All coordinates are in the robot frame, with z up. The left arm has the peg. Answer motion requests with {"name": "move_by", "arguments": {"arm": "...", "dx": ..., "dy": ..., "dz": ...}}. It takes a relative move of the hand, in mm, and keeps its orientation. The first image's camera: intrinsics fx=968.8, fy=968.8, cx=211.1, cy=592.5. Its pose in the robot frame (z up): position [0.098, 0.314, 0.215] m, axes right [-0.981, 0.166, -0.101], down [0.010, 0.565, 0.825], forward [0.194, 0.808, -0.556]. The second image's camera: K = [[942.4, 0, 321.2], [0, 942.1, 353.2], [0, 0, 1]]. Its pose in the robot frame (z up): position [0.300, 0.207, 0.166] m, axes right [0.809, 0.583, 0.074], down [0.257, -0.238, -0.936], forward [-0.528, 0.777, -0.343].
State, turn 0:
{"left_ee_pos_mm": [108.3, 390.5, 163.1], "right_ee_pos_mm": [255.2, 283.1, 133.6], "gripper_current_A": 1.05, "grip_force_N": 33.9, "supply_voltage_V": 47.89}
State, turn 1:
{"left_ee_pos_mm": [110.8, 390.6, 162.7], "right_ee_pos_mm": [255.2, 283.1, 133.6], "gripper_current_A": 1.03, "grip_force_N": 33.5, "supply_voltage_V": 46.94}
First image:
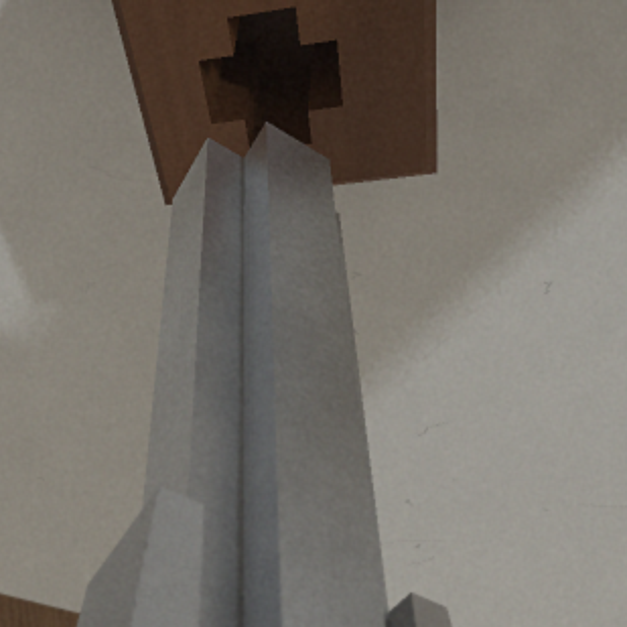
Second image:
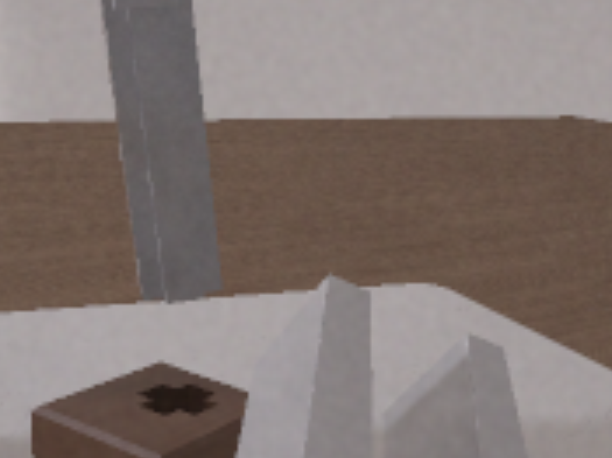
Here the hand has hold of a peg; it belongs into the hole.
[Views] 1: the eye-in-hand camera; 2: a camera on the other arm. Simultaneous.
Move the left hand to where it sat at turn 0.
{"name": "move_by", "arguments": {"arm": "left", "dx": -2.5, "dy": -0.1, "dz": 0.4}}
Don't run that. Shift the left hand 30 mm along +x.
{"name": "move_by", "arguments": {"arm": "left", "dx": 30.0, "dy": 0.0, "dz": 0.0}}
